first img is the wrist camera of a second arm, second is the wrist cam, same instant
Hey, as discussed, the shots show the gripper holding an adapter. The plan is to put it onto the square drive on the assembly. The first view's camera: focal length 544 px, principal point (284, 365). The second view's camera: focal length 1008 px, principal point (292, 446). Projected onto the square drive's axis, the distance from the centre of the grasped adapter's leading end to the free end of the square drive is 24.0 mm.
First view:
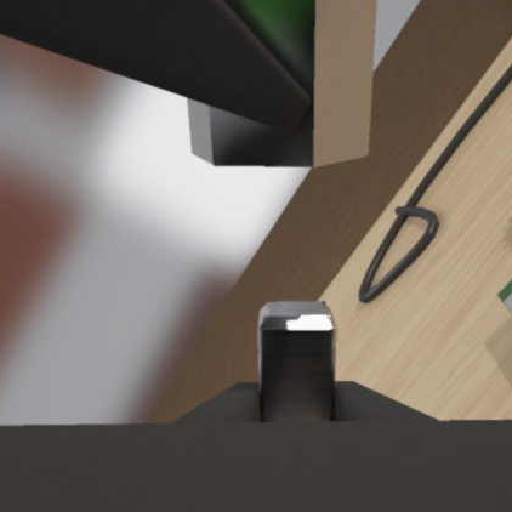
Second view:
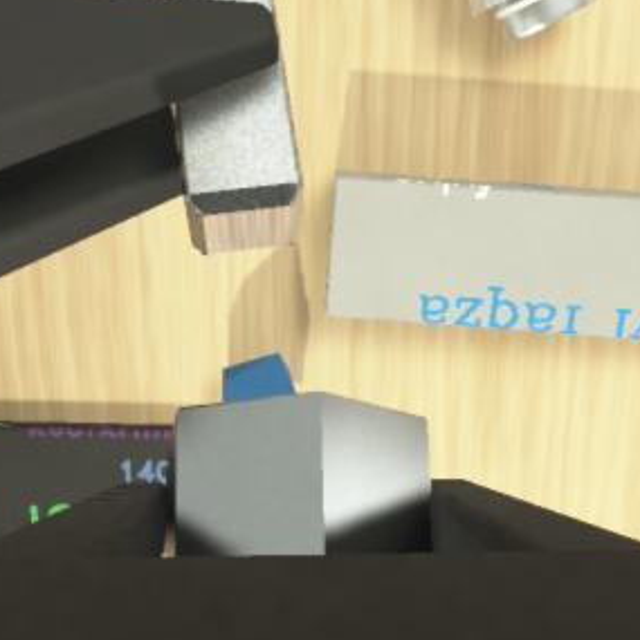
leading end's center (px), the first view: (277, 155)
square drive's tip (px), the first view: (296, 308)
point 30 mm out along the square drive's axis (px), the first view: (295, 112)
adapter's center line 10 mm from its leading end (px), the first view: (276, 83)
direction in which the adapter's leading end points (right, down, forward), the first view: [0.01, 0.88, 0.47]
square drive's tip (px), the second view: (247, 231)
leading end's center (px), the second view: (291, 431)
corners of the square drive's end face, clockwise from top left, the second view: (196, 213), (296, 202), (294, 246), (202, 257)
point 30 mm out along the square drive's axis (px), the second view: (284, 496)
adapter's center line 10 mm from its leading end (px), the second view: (293, 528)
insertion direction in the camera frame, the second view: [-0.14, -0.96, 0.25]
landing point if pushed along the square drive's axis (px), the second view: (260, 217)
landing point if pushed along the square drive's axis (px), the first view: (279, 306)
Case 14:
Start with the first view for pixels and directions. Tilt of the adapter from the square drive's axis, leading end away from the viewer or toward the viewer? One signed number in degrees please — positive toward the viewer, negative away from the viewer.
-7
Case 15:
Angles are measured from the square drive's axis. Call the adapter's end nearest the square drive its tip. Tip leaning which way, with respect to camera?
Away from the camera.
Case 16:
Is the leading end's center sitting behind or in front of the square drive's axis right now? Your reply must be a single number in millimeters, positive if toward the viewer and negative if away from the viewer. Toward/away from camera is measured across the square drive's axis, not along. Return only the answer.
-1.5
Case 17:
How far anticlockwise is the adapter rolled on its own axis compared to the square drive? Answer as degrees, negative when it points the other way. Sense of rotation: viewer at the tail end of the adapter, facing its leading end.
-10
